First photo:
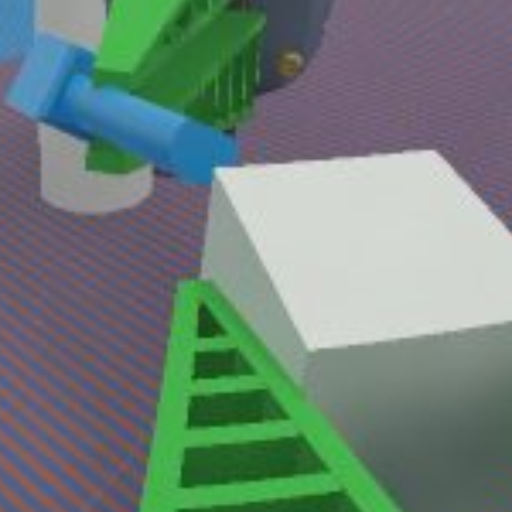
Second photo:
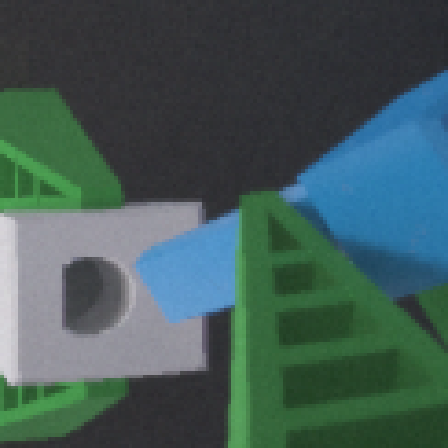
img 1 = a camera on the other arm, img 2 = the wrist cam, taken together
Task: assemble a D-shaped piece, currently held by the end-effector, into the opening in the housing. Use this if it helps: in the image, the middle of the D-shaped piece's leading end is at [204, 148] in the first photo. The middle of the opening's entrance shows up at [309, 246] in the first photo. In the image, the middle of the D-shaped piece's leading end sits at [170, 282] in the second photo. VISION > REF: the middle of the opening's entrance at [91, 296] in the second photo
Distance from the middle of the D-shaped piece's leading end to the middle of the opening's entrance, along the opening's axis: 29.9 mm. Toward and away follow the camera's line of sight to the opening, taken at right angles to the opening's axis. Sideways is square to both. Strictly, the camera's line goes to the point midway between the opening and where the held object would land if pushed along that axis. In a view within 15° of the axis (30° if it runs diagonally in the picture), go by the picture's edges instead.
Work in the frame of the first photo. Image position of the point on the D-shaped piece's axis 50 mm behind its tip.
[67, 87]

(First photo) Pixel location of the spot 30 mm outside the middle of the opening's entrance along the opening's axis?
[234, 122]

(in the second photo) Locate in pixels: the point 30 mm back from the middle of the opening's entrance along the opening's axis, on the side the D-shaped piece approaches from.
[140, 316]

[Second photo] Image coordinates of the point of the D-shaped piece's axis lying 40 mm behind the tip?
[388, 199]

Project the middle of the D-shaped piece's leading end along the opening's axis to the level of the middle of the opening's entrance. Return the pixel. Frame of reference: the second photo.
[116, 268]

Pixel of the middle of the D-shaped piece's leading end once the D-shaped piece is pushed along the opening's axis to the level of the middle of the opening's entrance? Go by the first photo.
[272, 277]

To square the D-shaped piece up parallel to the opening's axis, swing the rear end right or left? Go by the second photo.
Left

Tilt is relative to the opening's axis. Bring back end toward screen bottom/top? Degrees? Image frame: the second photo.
Toward screen bottom, 11°

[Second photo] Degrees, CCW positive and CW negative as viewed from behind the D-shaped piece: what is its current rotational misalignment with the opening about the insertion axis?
28°

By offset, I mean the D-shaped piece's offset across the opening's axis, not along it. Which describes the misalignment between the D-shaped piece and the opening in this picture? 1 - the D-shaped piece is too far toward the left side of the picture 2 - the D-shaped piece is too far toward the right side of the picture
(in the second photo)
2

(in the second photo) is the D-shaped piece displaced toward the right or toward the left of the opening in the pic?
toward the right

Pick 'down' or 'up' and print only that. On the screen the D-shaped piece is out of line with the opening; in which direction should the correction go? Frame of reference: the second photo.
down

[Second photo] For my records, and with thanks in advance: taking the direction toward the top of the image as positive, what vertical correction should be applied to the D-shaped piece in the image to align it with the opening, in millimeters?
-3 mm

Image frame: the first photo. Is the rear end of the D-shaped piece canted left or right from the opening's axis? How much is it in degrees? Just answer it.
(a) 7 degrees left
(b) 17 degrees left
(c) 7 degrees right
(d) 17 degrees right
b

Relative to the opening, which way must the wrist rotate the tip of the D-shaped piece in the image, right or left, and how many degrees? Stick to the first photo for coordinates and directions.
Left, 17 degrees
